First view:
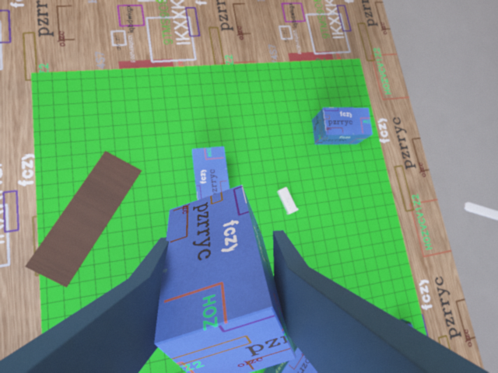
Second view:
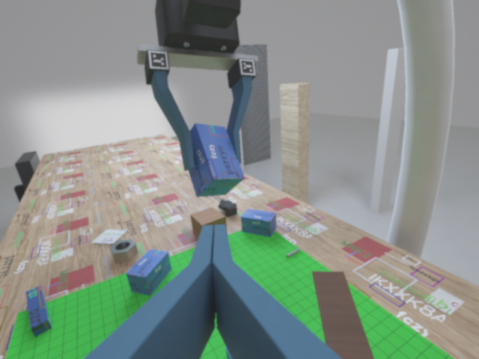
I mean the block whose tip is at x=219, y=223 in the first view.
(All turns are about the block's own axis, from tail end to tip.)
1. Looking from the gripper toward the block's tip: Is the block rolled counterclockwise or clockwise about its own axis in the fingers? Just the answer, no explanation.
Counterclockwise
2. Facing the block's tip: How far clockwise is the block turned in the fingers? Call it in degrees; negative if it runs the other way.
16.2
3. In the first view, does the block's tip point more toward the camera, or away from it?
Away
